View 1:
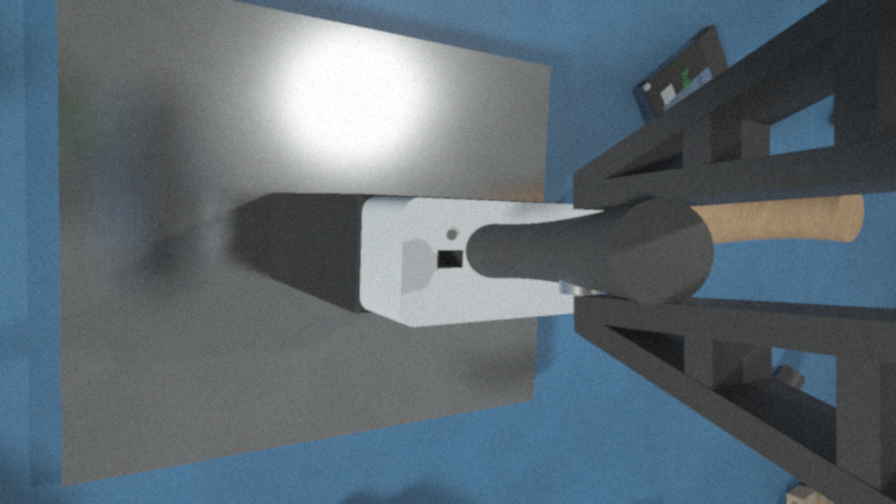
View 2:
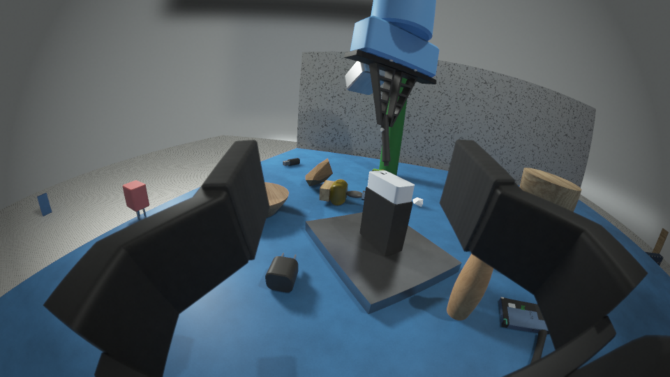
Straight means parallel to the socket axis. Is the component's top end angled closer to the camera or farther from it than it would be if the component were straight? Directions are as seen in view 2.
It's angled farther from the camera.
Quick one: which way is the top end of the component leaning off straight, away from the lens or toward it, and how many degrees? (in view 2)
Away from the lens, 19°
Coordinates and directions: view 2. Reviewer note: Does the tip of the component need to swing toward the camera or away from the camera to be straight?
The tip needs to swing 19° away from the camera.
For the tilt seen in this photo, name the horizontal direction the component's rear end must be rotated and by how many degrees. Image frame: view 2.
Right, 9°
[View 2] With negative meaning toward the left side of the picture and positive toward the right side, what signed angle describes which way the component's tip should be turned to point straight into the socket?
-9°
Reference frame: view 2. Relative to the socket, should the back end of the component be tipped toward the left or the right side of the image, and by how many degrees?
Toward the right side, 9 degrees
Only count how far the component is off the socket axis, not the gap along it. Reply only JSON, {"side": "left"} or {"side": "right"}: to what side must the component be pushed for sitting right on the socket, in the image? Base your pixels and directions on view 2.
{"side": "left"}
